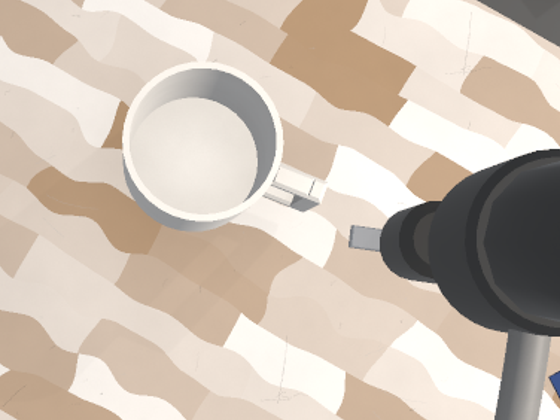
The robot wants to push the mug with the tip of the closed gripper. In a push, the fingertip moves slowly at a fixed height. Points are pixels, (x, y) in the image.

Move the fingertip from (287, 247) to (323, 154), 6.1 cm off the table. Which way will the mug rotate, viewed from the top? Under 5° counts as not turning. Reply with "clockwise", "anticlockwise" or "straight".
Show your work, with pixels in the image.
In the image, it goes mostly up.
The center of mass is at (207, 157). Projected to the push's height, it's at (209, 153).
The push's line passes right of the center of mass.
Pushing up, right of the center of mass, turns it counterclockwise.
Answer: anticlockwise
